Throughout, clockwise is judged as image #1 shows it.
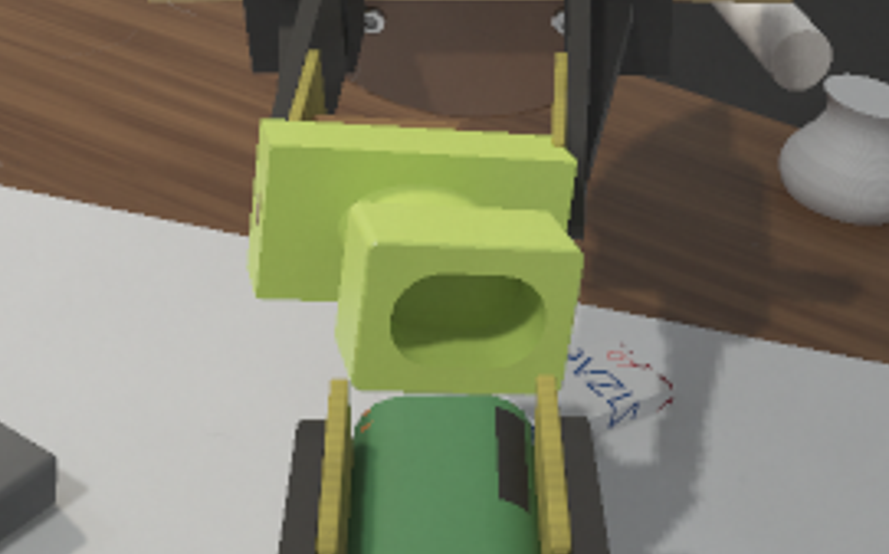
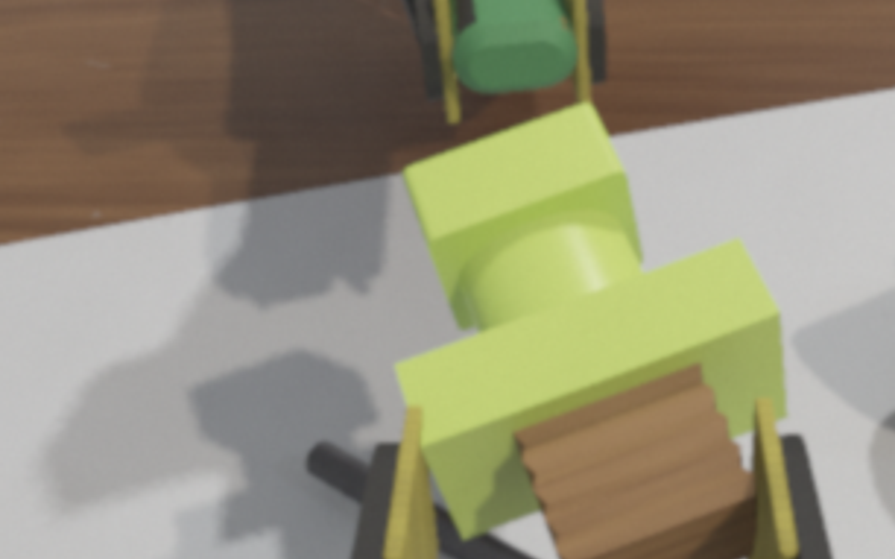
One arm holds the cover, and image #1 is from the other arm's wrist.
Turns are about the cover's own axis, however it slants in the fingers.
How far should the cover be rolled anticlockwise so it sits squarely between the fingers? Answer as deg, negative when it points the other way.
8.3
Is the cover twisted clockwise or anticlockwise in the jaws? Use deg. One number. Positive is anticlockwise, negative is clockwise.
-8.3
